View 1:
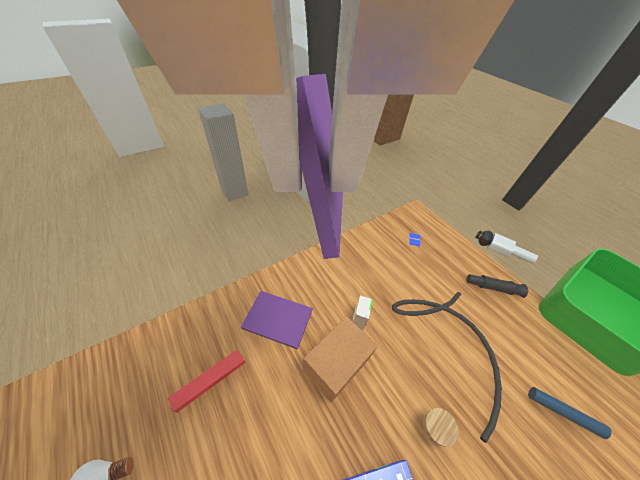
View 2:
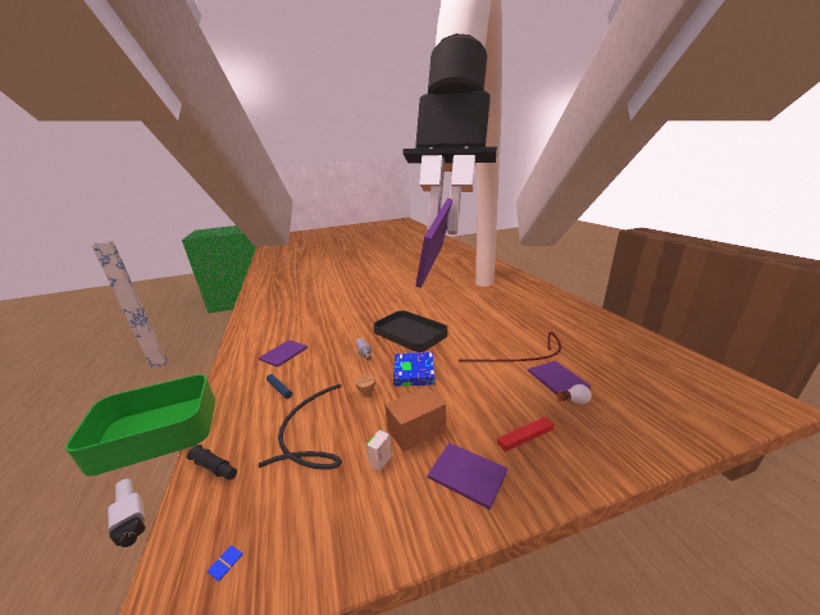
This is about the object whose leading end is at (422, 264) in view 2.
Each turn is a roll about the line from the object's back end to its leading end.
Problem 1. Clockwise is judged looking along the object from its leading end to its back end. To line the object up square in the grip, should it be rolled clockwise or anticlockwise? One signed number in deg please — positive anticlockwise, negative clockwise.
+12
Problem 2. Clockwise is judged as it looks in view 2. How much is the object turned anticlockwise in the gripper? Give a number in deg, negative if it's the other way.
-12
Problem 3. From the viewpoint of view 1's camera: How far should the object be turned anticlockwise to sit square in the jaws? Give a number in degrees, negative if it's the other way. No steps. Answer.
-12
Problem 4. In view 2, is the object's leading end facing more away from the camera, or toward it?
Toward
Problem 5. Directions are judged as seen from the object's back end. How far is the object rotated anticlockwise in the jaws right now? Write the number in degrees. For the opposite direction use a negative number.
+12
